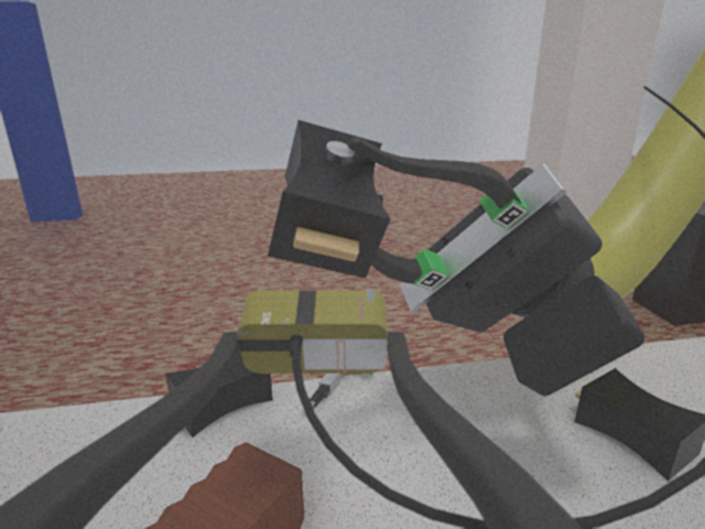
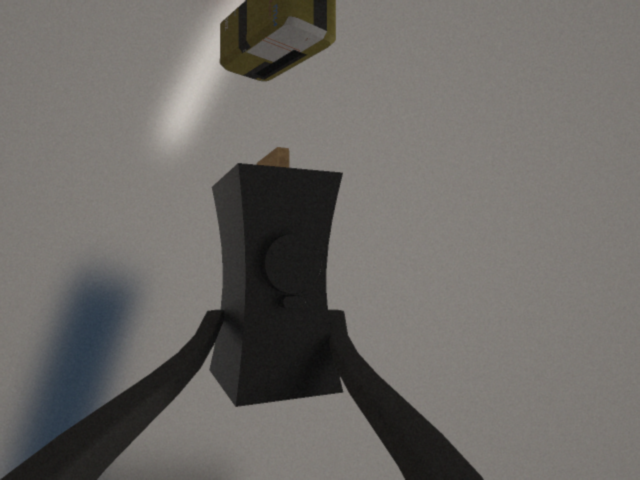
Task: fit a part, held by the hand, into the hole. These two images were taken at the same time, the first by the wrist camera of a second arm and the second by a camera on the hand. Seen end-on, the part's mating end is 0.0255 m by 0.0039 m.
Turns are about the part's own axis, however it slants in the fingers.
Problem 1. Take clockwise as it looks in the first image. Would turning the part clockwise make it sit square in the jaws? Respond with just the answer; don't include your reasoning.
Yes

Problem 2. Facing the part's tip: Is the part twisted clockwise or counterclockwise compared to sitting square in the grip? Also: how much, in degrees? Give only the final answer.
22° counterclockwise

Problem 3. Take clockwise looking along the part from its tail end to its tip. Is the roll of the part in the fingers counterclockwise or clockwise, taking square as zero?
Clockwise

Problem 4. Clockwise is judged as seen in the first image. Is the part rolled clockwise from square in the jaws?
No

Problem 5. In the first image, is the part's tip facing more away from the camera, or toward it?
Toward
